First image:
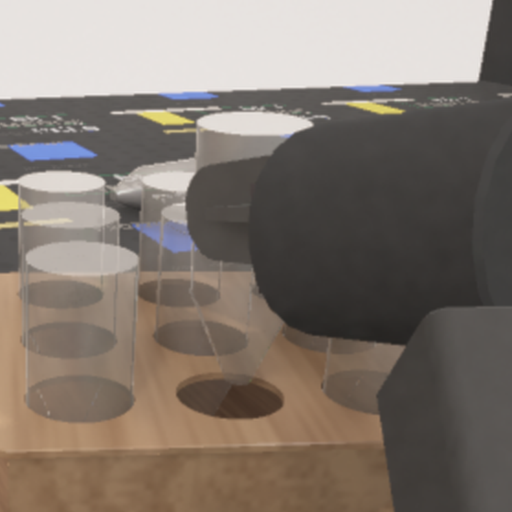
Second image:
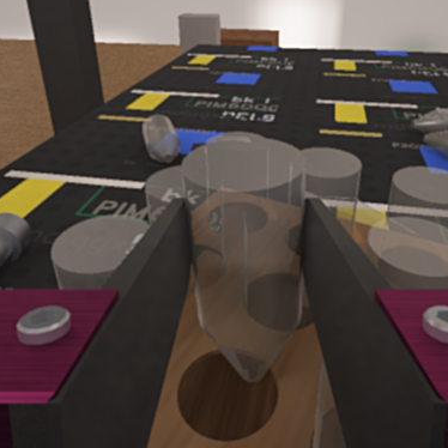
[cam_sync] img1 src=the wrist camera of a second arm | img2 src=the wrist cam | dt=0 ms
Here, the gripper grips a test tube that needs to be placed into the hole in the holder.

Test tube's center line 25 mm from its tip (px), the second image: (249, 307)
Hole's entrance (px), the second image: (228, 389)
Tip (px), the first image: (237, 379)
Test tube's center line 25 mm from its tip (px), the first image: (243, 292)
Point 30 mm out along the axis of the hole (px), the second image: (225, 309)
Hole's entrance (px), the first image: (229, 394)
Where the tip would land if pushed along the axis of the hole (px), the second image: (252, 373)
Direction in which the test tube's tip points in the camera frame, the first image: [0.00, 0.90, 0.43]
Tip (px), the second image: (252, 371)
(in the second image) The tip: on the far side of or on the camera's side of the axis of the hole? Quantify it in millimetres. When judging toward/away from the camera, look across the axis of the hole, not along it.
5.0 mm to the far side
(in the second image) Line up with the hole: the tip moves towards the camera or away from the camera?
Towards
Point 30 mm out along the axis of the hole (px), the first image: (239, 286)
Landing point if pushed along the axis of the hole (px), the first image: (237, 382)
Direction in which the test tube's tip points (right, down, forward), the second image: [0.04, 0.90, 0.43]
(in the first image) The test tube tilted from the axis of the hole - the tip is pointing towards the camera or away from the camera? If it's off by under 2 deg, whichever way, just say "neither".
neither
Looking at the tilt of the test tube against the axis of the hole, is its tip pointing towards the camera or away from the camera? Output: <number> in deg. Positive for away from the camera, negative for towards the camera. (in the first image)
2
